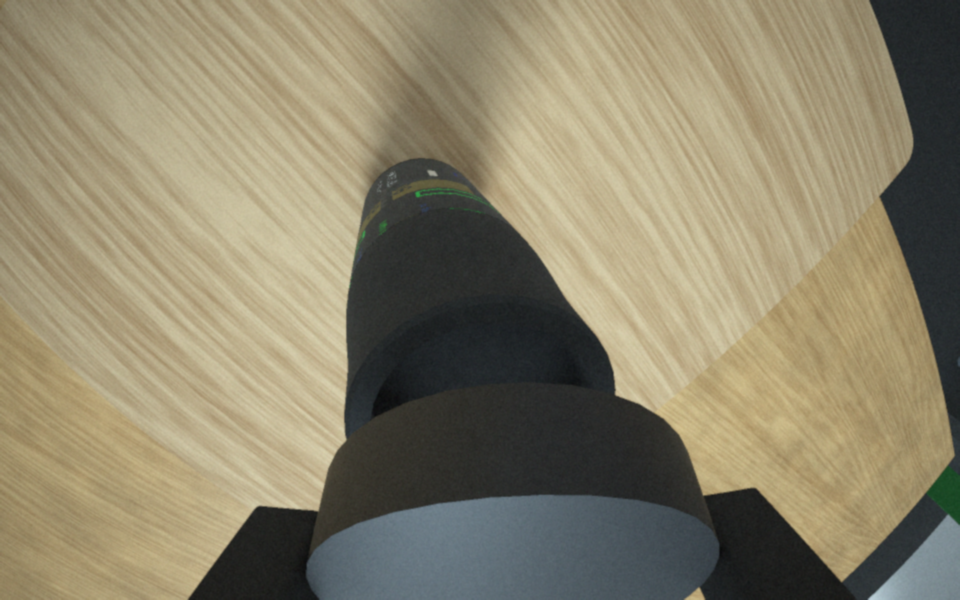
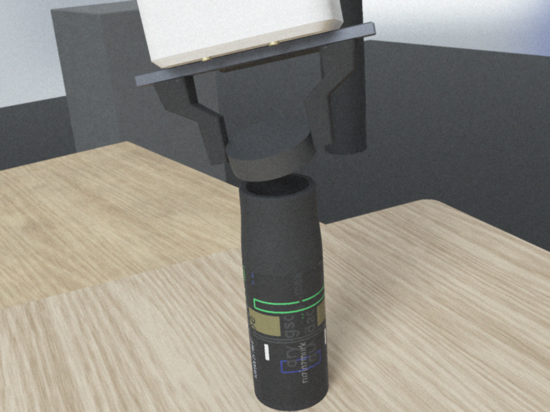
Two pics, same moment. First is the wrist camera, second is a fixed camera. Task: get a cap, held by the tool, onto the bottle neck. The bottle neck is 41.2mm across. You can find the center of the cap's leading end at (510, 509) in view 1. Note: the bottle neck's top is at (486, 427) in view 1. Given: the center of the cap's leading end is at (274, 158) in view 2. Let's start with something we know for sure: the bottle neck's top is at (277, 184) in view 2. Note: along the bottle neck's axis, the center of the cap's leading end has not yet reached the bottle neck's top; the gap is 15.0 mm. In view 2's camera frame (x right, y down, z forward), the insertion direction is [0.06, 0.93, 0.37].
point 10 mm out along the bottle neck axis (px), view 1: (501, 473)
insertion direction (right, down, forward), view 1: [-0.18, -0.39, 0.90]
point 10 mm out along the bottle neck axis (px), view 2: (276, 166)
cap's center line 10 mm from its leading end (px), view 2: (269, 141)
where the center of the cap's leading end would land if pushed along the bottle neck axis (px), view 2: (276, 185)
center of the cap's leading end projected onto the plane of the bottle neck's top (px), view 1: (486, 435)
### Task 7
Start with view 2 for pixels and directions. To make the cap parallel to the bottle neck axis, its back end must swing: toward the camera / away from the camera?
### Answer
away
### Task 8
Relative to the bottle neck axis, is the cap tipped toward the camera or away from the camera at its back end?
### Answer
toward
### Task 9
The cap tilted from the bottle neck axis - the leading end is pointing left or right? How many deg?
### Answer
12° right
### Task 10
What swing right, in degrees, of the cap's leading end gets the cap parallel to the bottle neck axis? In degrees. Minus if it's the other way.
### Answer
-12
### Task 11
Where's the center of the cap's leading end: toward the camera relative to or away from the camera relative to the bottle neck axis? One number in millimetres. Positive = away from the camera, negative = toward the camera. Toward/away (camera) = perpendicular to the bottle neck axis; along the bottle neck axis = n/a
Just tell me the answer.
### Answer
-2
